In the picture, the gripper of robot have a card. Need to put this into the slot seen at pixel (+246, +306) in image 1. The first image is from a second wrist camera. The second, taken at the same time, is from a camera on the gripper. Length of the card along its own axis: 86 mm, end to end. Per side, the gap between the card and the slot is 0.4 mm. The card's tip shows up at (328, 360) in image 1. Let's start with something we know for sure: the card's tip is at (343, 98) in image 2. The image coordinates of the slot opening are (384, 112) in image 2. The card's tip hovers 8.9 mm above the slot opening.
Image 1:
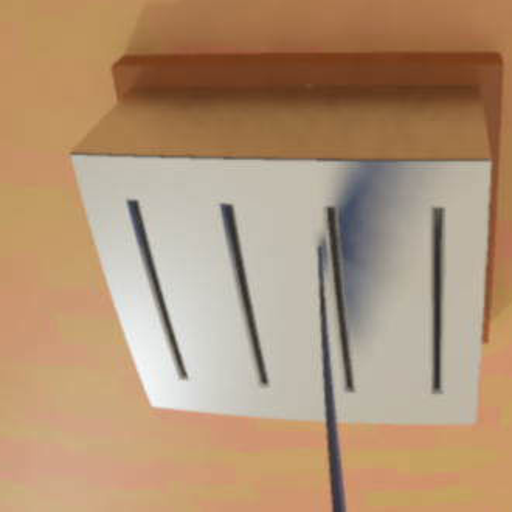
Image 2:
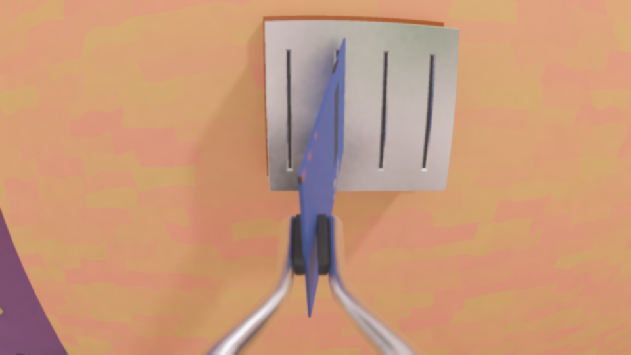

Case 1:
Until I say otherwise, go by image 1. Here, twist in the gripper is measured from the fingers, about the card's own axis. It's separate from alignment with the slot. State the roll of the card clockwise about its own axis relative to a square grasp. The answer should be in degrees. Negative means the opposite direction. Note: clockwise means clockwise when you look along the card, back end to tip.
-2
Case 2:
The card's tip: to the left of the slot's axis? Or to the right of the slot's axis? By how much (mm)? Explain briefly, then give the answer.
Tip at (328, 360), slot at (246, 306)
Gap along the axis ≈ 8.9 mm
Pushed straight in, it lands at (333, 333)
Its miss has a component of 91.4 px to the right
Scale that way ≈ 4.37 px/mm
Offset = 91.4 / 4.37 = 20.9 mm
Answer: 20.9 mm right
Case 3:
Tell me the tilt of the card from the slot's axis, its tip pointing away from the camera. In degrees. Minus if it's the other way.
21
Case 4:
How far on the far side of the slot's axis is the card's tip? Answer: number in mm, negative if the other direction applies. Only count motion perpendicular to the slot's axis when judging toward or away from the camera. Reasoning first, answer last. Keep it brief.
Image 1: tip at (328, 360), slot at (246, 306)
Image 2: tip at (343, 98), slot at (384, 112)
Let g be the gap along the axis, d the offset away from image 1's camera, and s the offset to the right in image 1
s ≈ 20.9 mm
In image 1 it looks 5.6 mm out along the axis: 0.7 g + 0.71 d - 0.07 s = 5.6
In image 2 it looks 7.1 mm across the axis (down is positive): -0.92 d + 0.39 s = 7.1
Solving: g = 8.9 mm, d = 1.1 mm
Answer: 1.1
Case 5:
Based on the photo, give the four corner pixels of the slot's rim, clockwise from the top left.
(223, 209), (231, 209), (266, 384), (260, 383)
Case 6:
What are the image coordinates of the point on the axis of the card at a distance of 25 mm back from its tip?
(333, 418)
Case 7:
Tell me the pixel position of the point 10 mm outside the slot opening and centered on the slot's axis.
(236, 336)
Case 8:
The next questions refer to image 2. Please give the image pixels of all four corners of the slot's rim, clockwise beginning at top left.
(384, 54), (388, 54), (382, 167), (379, 167)
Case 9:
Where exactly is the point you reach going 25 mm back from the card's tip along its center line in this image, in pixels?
(336, 129)
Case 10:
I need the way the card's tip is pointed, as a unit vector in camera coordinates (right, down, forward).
[0.18, -0.62, 0.76]
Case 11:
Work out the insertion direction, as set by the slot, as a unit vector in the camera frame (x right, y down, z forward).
[0.00, -0.34, 0.94]
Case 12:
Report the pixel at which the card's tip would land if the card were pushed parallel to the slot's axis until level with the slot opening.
(342, 96)
